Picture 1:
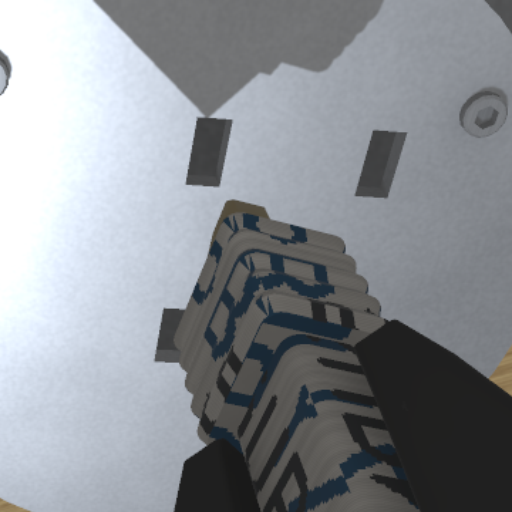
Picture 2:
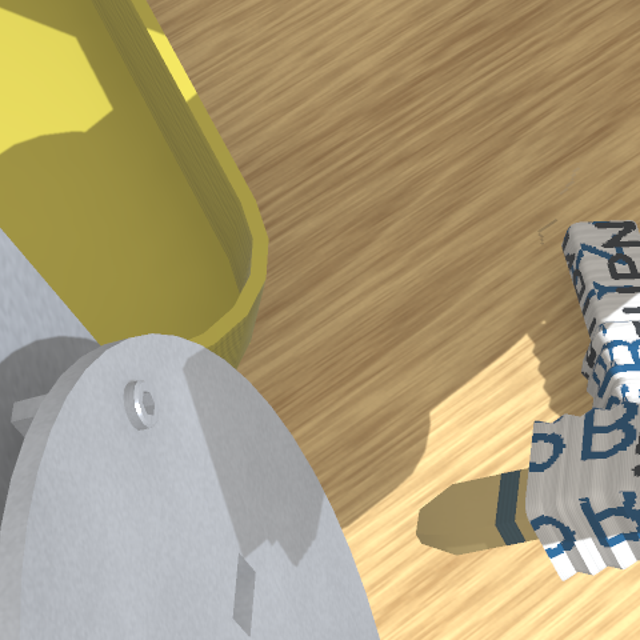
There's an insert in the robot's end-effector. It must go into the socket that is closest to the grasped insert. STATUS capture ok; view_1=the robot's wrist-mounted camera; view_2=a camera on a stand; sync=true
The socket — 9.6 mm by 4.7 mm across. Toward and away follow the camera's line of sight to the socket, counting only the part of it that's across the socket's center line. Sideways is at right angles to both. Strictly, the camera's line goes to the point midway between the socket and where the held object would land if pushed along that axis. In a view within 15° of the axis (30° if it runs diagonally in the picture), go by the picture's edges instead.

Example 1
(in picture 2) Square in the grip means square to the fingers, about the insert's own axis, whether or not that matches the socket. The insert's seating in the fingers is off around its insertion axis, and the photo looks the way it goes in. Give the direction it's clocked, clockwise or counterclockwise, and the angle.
counterclockwise, 30°
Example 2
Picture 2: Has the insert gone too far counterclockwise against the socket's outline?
No
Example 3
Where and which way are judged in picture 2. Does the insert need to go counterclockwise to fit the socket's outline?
Yes
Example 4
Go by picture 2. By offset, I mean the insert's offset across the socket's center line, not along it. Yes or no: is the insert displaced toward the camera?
Yes
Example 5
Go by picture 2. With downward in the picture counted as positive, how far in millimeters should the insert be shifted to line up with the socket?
+3.9 mm
